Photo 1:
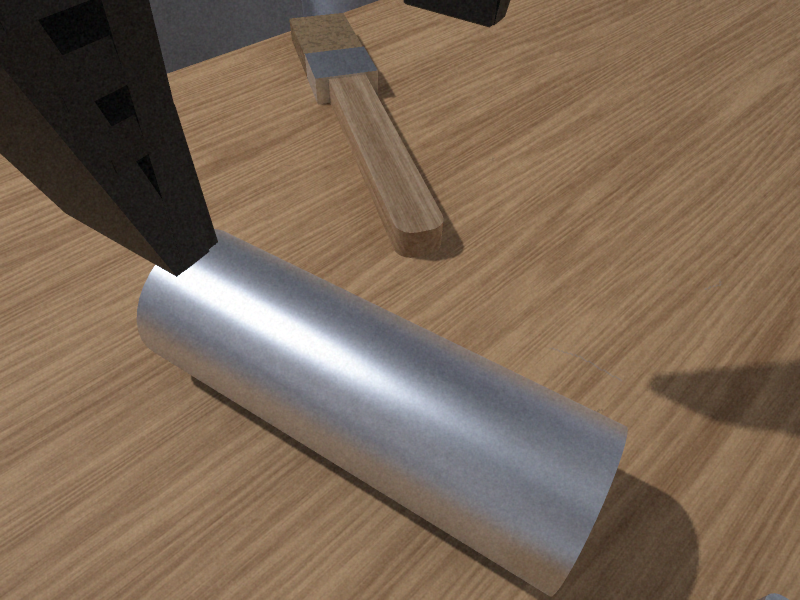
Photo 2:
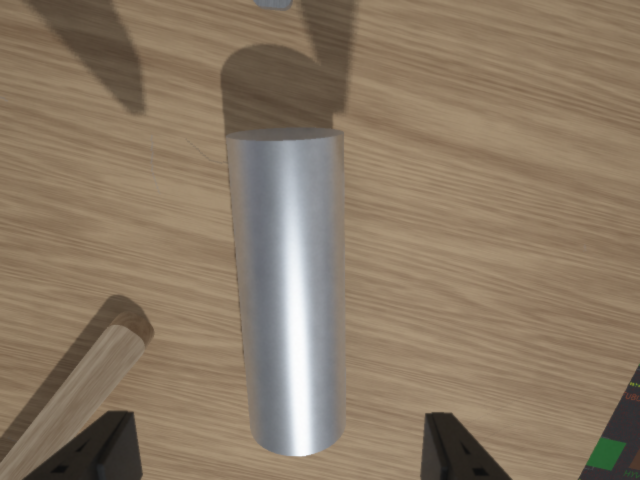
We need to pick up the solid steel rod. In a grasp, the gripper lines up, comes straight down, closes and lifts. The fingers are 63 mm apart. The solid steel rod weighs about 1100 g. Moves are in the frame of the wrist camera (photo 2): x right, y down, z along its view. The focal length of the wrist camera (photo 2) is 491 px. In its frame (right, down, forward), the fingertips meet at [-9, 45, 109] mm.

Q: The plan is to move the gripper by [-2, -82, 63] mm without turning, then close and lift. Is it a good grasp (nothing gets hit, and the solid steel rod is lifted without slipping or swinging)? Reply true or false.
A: false

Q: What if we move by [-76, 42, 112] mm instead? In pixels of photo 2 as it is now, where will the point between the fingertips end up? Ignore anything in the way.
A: [130, 434]

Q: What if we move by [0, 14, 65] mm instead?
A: [295, 409]

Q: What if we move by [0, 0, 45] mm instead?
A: [291, 384]

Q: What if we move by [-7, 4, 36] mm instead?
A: [265, 408]
